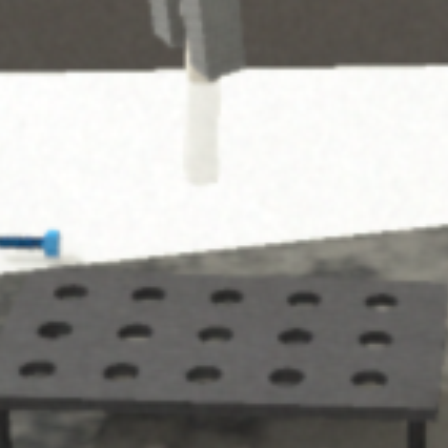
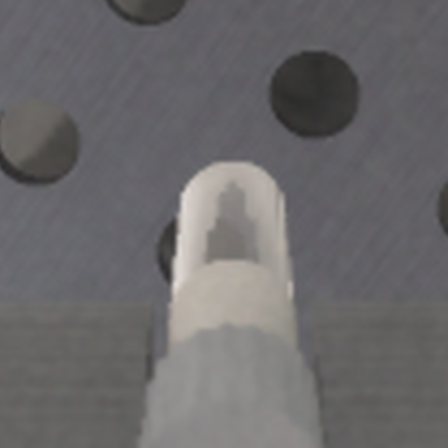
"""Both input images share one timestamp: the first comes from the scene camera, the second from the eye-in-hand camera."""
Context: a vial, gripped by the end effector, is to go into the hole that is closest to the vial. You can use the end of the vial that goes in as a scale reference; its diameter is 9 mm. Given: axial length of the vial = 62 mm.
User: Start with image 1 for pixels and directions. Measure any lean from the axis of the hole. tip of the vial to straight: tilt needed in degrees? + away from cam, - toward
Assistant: -4.0°
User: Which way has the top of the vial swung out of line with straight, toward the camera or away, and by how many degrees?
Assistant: Toward the camera, 4.0°
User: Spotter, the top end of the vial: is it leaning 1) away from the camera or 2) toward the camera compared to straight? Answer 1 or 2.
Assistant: 2
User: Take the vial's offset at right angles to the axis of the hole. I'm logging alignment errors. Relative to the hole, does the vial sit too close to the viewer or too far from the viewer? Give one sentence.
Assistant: It sits too far from the viewer.
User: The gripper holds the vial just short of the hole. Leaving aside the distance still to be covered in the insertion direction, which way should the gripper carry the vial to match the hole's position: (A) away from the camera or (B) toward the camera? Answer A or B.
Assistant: B
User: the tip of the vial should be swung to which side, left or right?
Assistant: right
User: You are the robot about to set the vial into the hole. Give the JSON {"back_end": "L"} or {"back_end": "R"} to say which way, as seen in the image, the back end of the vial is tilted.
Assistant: {"back_end": "R"}
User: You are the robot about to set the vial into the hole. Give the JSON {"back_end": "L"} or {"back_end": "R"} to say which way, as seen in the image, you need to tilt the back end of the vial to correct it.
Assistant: {"back_end": "L"}
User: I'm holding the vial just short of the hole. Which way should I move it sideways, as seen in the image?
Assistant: Right.
